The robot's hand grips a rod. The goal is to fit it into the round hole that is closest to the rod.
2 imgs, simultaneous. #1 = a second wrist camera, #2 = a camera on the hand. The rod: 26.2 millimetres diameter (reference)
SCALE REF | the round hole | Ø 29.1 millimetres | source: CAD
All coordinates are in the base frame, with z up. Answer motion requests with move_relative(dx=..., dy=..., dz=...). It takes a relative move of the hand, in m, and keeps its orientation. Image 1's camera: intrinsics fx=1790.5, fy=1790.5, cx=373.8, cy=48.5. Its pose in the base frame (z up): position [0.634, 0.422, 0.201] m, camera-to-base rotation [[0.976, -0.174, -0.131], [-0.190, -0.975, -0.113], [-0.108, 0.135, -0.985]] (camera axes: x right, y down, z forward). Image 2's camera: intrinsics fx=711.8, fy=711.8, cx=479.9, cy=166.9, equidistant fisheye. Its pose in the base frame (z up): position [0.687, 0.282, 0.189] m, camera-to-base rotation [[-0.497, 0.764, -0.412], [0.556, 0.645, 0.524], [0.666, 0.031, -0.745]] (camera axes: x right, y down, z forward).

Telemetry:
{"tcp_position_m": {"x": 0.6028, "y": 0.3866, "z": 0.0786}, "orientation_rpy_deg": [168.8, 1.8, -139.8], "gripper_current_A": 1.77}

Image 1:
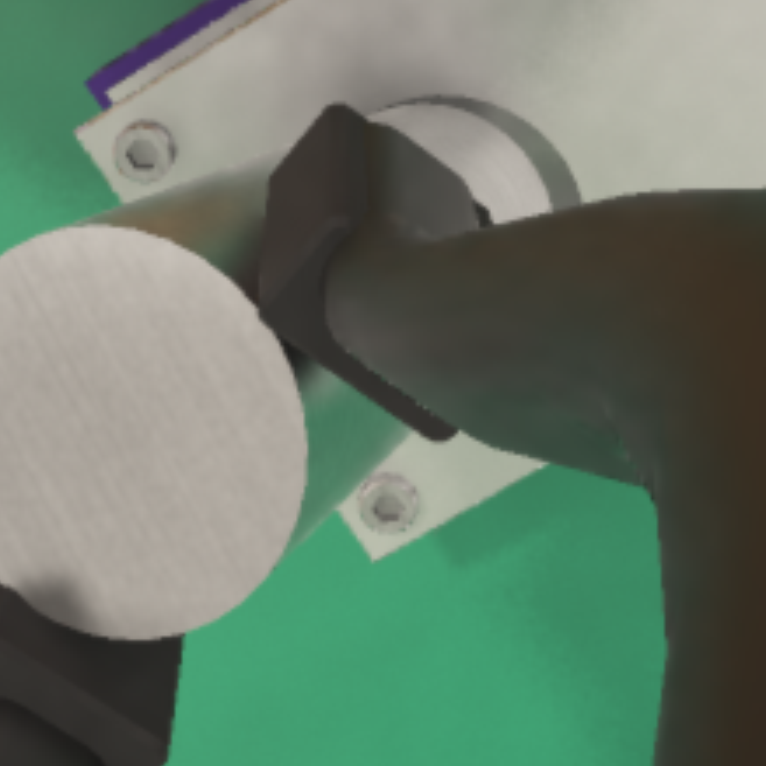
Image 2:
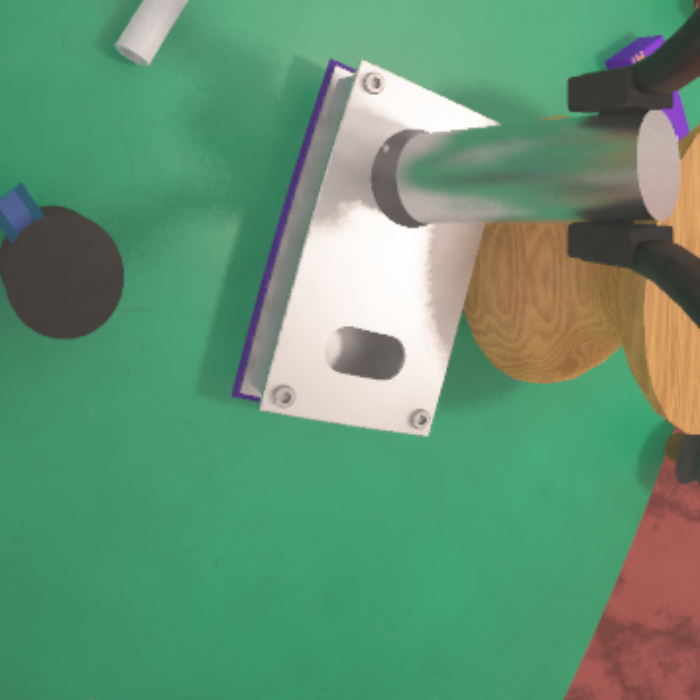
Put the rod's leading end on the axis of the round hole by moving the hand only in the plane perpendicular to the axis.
move_relative(dx=0.0013, dy=-0.0015, dz=-0.0002)
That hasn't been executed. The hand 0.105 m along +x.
move_relative(dx=0.1050, dy=0.0000, dz=0.0000)
